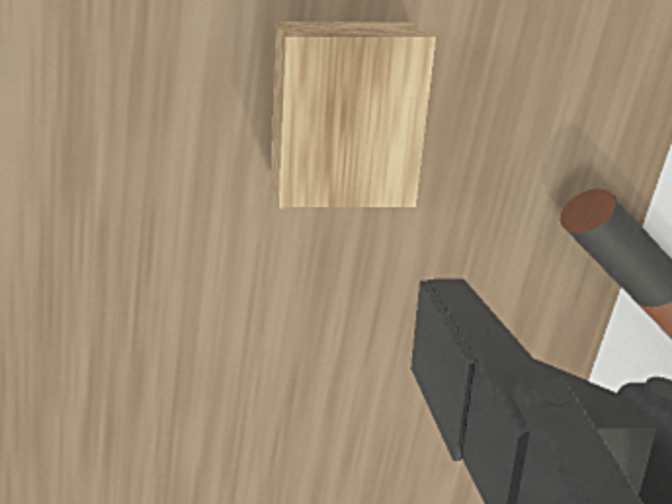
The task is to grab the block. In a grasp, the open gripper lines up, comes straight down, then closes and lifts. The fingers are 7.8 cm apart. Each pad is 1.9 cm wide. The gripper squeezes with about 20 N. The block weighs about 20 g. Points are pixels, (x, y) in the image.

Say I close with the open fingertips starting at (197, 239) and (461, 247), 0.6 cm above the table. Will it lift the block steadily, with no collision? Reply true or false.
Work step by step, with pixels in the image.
Way in: clear.
Between the pads: nothing. They close 0.9 cm to the side of it.
Answer: false
